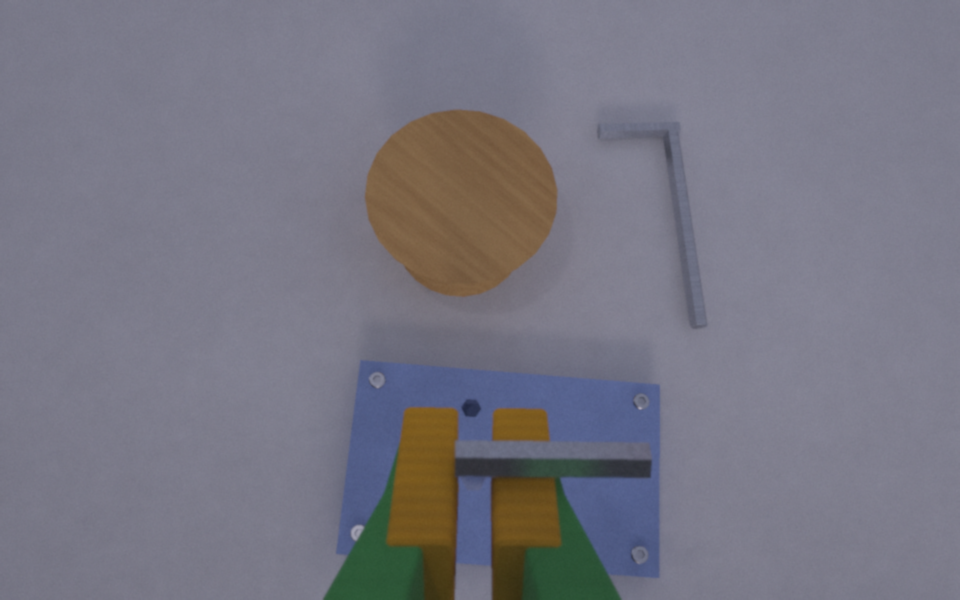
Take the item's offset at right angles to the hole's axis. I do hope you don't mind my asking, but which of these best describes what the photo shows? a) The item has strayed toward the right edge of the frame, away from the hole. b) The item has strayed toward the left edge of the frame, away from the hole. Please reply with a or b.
b

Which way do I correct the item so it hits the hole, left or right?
right

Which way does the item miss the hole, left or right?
left

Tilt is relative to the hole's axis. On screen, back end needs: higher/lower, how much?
Higher, 4°

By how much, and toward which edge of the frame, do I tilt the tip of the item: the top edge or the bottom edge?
4° toward the bottom edge

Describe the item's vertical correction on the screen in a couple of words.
Move it up

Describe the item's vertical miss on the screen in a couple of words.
Too far down

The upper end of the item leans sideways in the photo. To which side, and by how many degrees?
Left, 2°

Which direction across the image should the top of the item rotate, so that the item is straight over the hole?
Right
